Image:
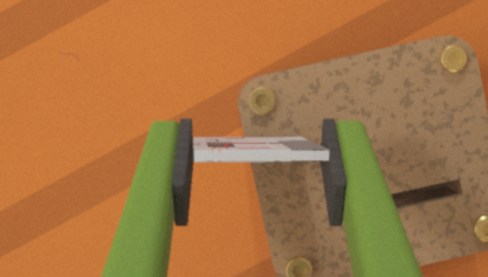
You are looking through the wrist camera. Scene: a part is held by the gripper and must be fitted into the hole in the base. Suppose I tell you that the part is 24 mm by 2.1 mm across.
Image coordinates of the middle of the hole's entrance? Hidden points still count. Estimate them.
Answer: (406,199)
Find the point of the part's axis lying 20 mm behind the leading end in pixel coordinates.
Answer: (256,149)
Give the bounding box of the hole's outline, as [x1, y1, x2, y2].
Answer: [349, 178, 462, 219]
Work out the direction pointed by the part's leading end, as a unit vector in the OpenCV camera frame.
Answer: [-0.08, -0.06, 1.00]
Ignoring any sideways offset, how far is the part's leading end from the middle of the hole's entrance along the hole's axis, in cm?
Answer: 0.3 cm
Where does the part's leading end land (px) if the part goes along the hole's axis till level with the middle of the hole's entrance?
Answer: (247,140)
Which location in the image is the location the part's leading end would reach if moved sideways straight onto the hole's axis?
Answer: (409,201)
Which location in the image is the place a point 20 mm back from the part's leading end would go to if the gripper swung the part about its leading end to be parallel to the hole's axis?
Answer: (250,151)
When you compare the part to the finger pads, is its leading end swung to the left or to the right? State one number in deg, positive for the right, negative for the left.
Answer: -4.3
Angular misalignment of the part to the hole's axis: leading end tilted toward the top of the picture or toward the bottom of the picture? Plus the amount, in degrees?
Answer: 0.7° down
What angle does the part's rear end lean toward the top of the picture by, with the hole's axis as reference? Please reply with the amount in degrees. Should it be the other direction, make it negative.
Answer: +0.7
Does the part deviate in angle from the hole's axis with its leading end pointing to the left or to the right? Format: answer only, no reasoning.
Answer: Left
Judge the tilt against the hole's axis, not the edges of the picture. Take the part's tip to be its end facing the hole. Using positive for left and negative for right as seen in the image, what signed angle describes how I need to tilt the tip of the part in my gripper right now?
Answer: -3.3°
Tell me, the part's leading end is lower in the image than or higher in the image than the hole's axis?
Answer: Higher
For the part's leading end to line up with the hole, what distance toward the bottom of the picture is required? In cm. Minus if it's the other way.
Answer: +1.3
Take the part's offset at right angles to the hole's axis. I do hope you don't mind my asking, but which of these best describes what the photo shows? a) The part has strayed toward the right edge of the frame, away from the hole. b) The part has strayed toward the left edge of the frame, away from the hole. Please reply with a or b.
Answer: b
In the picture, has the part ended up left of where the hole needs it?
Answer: Yes
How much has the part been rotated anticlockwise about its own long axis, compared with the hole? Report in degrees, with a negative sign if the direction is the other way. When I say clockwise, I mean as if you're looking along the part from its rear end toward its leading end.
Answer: -12.4
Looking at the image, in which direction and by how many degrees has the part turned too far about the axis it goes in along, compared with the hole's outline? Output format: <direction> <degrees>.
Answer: clockwise 12.4
